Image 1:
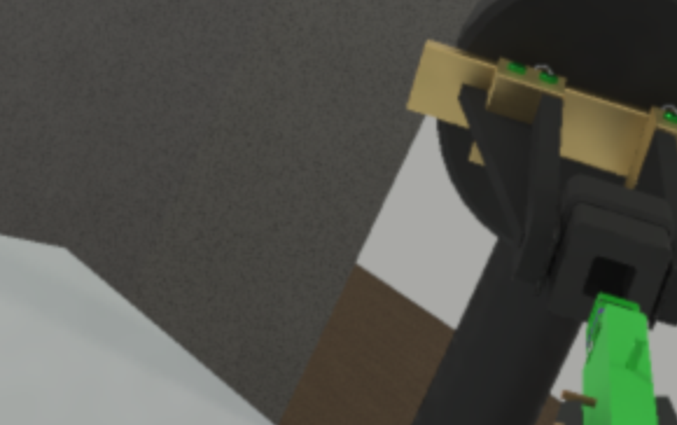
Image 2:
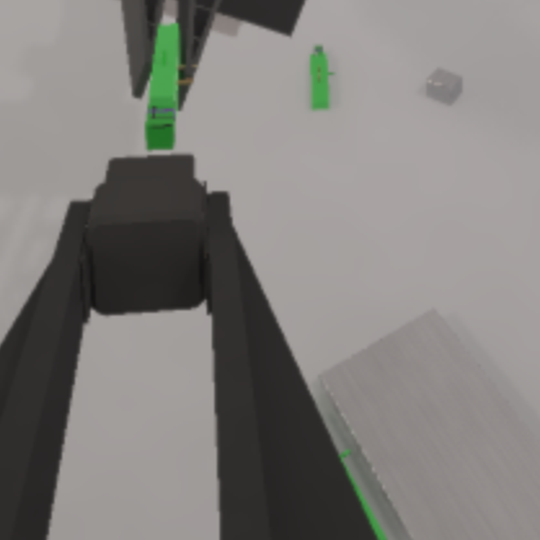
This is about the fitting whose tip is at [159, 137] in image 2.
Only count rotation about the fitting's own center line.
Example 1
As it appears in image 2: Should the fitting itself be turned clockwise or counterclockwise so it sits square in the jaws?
clockwise
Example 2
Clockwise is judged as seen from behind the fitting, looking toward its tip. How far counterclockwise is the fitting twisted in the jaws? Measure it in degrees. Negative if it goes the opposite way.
-21
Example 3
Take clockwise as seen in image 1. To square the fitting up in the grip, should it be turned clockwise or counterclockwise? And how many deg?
counterclockwise, 21°
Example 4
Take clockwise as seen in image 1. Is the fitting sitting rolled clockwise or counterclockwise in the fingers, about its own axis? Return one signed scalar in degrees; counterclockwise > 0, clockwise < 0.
-21
